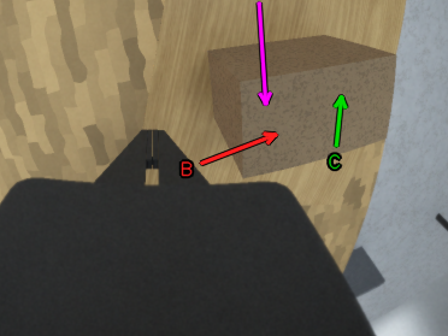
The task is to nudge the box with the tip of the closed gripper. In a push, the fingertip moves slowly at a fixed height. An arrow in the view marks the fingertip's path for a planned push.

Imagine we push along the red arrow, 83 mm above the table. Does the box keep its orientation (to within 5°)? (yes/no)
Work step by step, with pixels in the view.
The push goes from (201, 163) to (275, 134).
In the view, it goes mostly right.
The center of mass is at (296, 91). Projected to the push's height, it's at (324, 111).
The push's line passes through the center of mass.
Pushing right, through the center of mass, slides it with almost no turn.
Answer: yes
